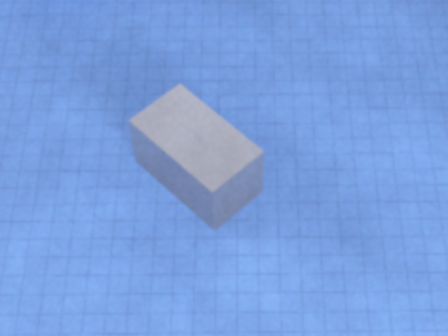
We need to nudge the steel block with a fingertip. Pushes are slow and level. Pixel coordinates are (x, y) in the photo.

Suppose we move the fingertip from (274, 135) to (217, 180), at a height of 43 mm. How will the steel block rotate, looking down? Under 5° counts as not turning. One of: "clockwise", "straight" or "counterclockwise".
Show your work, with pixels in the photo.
In the photo, it goes mostly left.
The center of mass is at (197, 156). Projected to the push's height, it's at (195, 139).
The push's line passes below the center of mass.
Pushing left, below the center of mass, turns it clockwise.
Answer: clockwise
